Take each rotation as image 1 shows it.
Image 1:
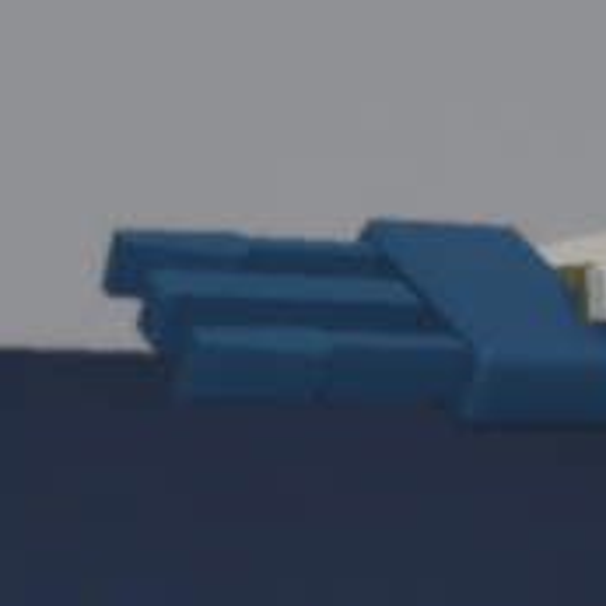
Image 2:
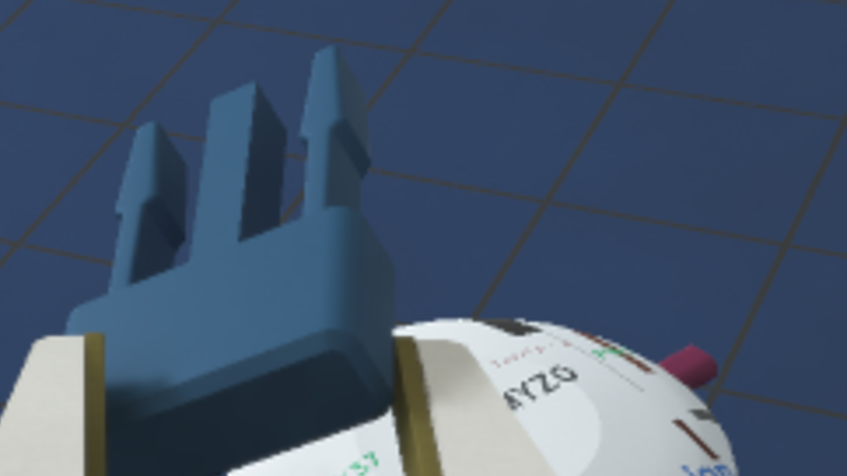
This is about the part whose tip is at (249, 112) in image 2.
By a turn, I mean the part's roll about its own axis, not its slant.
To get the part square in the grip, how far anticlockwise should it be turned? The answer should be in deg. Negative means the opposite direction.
+30.9
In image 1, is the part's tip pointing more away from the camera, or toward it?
Toward
